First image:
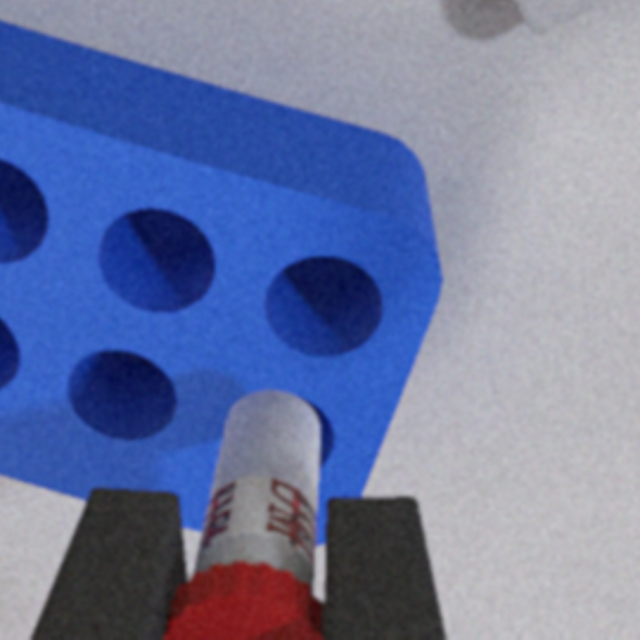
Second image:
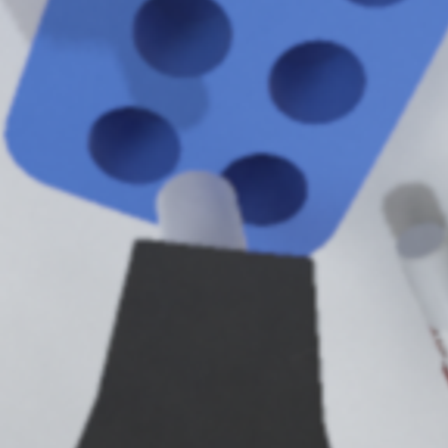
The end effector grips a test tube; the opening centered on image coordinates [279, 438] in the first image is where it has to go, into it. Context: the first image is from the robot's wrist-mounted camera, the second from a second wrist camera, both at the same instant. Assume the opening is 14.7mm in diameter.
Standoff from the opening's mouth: 11.6 mm
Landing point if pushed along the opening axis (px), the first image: (278, 375)

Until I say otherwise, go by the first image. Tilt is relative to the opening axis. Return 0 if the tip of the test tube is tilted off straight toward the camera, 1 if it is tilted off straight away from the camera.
1
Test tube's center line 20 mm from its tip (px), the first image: (261, 514)
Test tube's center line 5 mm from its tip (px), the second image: (199, 219)

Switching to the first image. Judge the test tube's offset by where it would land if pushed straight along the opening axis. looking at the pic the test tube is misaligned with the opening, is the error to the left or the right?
to the left

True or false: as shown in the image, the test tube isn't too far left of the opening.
False
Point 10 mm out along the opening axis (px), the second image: (126, 183)
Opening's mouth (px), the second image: (133, 146)

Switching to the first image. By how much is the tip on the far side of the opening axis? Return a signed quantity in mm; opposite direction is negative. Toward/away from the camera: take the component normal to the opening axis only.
-10.1

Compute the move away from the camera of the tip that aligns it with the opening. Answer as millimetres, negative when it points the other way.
10.1
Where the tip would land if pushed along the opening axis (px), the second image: (199, 154)
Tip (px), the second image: (195, 198)
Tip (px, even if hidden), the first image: (273, 428)
